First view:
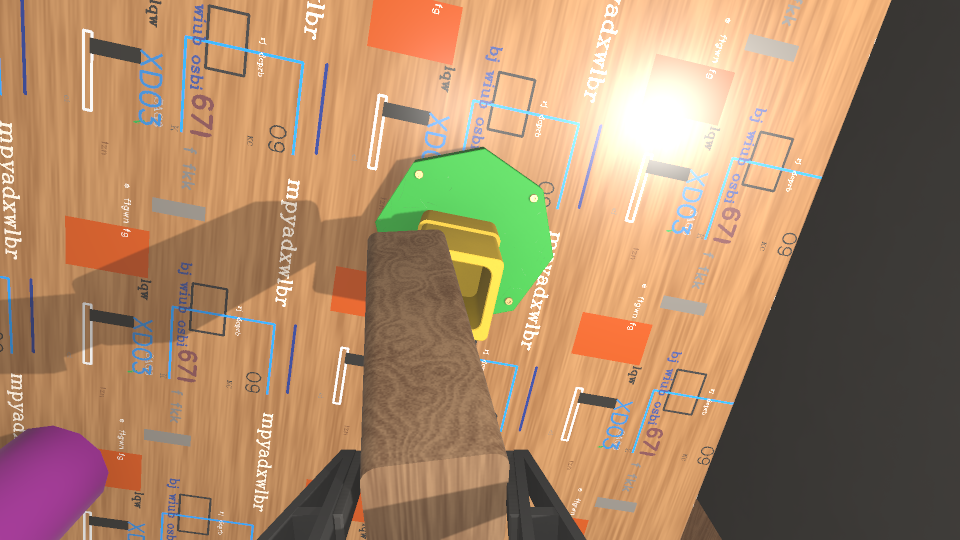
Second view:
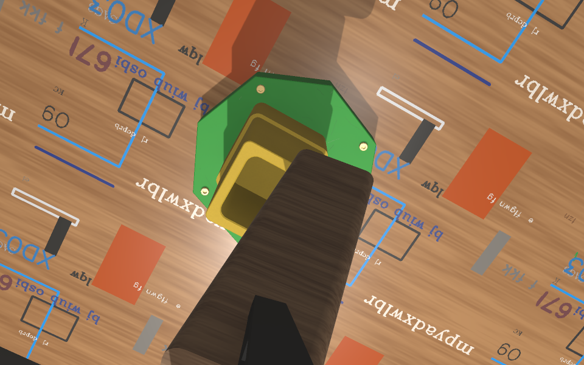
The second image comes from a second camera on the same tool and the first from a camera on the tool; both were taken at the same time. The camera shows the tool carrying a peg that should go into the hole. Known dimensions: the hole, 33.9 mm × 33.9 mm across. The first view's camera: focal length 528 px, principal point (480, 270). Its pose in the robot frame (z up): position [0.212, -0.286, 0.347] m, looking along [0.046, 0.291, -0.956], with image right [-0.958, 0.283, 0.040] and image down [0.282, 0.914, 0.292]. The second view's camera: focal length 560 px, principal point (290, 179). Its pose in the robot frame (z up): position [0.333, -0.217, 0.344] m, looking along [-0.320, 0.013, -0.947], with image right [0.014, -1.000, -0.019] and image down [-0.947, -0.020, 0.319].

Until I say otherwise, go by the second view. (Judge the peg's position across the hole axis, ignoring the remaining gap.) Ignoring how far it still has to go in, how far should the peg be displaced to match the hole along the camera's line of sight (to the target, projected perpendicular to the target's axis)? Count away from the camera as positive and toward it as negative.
+12.3 mm

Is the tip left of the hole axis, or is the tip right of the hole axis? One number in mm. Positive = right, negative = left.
+26.0

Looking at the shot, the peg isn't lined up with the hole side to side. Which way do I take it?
Left

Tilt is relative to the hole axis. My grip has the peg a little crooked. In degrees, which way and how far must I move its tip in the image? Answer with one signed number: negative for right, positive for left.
13°

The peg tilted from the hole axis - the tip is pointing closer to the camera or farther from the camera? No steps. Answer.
Closer

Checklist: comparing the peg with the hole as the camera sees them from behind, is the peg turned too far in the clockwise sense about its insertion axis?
No

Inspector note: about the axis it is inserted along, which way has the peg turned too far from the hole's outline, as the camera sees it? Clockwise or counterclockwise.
counterclockwise
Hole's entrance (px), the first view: (452, 294)
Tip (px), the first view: (408, 265)
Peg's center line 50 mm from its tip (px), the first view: (415, 329)
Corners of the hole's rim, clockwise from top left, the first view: (424, 255), (493, 268), (478, 331), (412, 319)
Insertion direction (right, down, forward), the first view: [-0.04, -0.29, 0.96]
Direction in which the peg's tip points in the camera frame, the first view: [-0.17, -0.46, 0.87]
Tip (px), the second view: (325, 194)
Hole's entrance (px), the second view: (266, 201)
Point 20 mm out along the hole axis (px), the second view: (263, 217)
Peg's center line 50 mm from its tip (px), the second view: (298, 253)
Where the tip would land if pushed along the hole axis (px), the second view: (323, 177)
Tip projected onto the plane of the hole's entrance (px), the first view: (412, 252)

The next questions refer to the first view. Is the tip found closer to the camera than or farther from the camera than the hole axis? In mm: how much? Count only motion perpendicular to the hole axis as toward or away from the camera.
Closer, 18.3 mm

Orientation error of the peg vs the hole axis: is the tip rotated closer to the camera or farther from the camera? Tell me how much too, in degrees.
Closer, 9°

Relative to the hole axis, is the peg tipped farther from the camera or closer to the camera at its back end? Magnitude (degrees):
Farther, 9°
